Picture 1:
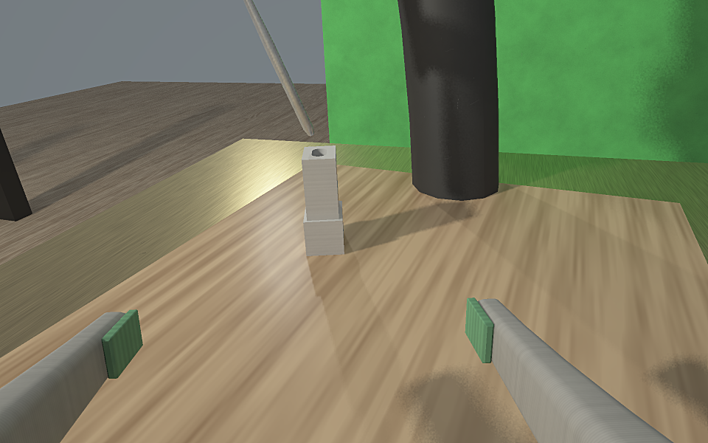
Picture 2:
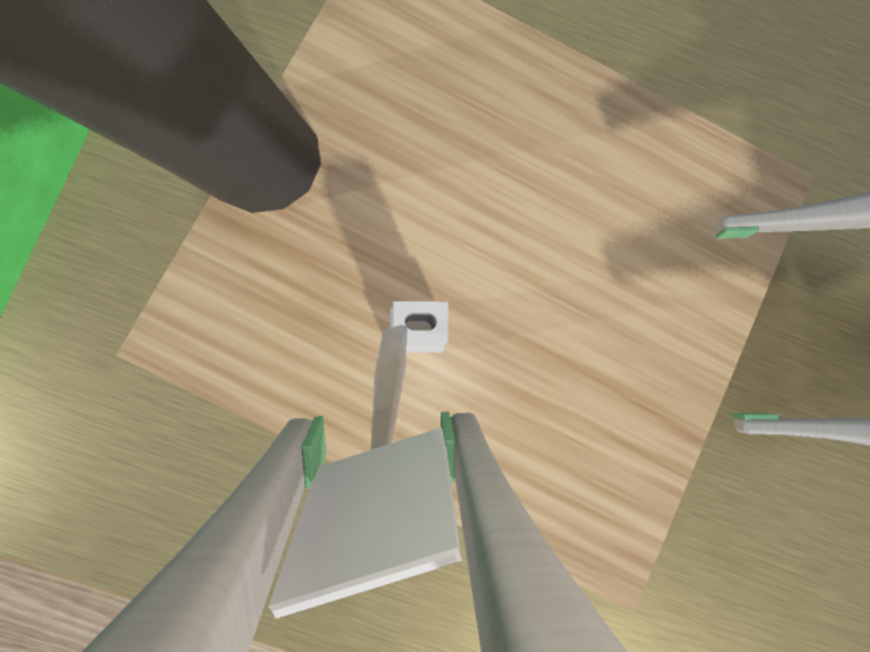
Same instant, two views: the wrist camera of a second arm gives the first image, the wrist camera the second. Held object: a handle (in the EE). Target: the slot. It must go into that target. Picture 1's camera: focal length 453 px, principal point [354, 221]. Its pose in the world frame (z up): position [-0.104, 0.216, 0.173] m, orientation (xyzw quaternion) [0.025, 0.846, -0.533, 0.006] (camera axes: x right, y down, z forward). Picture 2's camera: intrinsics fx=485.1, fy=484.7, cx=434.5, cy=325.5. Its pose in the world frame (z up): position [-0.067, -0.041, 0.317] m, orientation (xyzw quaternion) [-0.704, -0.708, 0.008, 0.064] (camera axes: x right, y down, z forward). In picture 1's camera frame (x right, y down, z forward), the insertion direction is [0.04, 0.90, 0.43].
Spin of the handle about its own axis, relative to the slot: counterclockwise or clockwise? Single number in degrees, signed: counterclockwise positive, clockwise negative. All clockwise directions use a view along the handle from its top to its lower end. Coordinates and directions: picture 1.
20
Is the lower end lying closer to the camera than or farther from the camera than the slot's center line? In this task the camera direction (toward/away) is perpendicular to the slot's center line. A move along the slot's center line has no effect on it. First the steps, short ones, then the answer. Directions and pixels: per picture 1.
Lower end at [311, 134], slot at [319, 152]
Gap along the axis ≈ 7.2 mm
Pushed straight in, it lands at [312, 146]
Its miss has a component of 5.9 px farther from the camera
Scale that way ≈ 0.5 px/mm
Offset = 5.9 / 0.5 = 11.8 mm
So: farther
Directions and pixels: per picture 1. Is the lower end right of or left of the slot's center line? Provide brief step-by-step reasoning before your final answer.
Lower end at [311, 134], slot at [319, 152]
Gap along the axis ≈ 7.2 mm
Pushed straight in, it lands at [312, 146]
Its miss has a component of 6.6 px left
Scale that way ≈ 1.76 px/mm
Offset = 6.6 / 1.76 = 3.8 mm
So: left
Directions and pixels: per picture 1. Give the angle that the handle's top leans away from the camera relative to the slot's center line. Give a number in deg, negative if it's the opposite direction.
3
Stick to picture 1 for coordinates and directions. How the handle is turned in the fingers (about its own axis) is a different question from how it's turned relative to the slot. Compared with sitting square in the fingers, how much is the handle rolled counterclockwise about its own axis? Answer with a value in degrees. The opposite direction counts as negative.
17
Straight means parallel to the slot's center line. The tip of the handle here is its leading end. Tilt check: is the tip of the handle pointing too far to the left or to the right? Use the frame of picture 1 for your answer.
right
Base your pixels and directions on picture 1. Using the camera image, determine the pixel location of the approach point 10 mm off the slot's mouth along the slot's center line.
[318, 134]
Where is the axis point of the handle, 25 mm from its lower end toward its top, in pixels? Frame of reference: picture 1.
[291, 93]
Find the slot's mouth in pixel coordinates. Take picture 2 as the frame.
[420, 321]
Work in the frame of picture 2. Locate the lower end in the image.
[395, 329]
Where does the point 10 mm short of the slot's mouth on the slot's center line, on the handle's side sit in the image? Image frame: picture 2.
[422, 319]
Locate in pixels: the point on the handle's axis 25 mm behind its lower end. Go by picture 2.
[392, 347]
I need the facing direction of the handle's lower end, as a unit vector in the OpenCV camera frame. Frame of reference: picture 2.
[-0.05, -0.26, 0.96]
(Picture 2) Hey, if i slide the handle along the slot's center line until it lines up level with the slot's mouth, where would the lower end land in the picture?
[395, 331]
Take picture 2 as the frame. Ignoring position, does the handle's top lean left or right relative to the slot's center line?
left
